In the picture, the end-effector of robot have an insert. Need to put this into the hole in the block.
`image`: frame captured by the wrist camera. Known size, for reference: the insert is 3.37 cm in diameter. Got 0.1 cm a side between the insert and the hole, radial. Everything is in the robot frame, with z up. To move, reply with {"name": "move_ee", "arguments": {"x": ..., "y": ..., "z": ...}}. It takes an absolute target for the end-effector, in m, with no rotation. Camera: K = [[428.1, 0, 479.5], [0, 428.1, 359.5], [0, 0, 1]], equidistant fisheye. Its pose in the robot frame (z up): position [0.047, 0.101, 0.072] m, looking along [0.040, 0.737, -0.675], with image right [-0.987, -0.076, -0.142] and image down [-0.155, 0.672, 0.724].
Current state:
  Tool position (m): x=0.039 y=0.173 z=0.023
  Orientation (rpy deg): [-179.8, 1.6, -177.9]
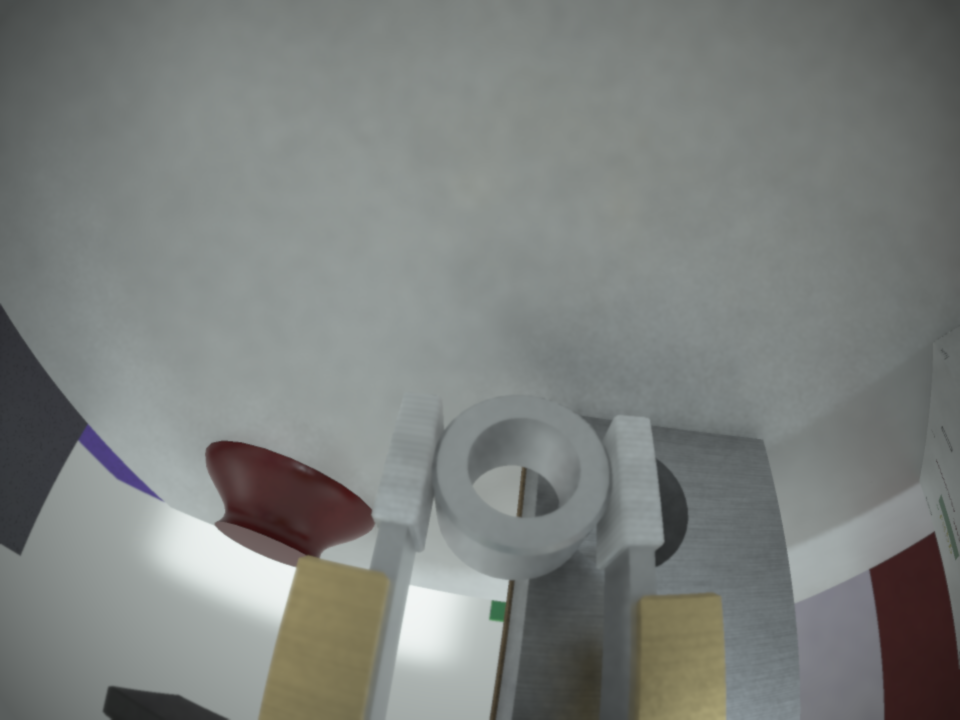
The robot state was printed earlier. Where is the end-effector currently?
x=0.039 y=0.173 z=0.023

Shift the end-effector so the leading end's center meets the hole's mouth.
{"name": "move_ee", "arguments": {"x": 0.010, "y": 0.180, "z": 0.016}}
